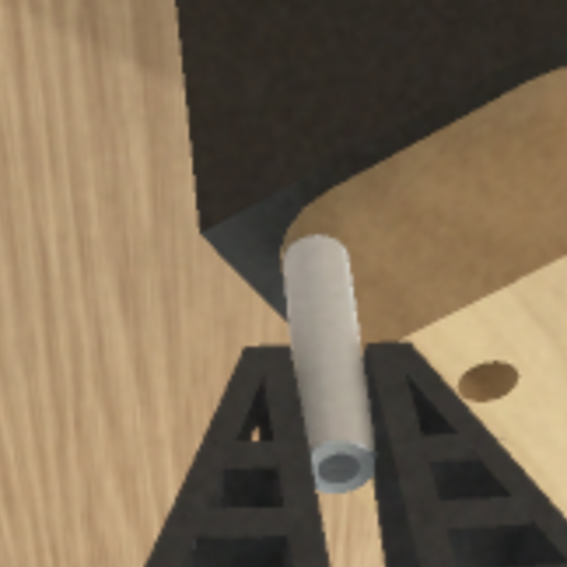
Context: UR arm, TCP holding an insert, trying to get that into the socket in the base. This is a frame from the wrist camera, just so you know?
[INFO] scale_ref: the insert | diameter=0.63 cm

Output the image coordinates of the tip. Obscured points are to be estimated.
(315, 261)

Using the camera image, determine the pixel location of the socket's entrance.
(488, 382)

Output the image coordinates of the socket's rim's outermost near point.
(485, 362)

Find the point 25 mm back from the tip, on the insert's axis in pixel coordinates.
(336, 442)

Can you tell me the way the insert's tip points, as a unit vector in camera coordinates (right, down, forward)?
[0.07, -0.51, 0.86]

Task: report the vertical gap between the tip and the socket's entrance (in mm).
1.7 mm

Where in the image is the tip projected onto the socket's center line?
(491, 394)

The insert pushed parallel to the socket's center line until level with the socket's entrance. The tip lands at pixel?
(313, 248)

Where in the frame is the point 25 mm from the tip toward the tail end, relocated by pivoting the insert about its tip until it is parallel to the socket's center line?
(349, 470)

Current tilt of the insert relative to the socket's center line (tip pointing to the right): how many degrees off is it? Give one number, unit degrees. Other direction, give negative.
1

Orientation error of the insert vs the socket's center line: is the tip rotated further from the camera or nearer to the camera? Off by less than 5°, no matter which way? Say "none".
further

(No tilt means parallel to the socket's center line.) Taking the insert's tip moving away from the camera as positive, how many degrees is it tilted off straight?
9°

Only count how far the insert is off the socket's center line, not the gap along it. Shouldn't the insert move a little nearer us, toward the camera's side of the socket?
No

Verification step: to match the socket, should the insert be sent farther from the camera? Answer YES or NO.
YES
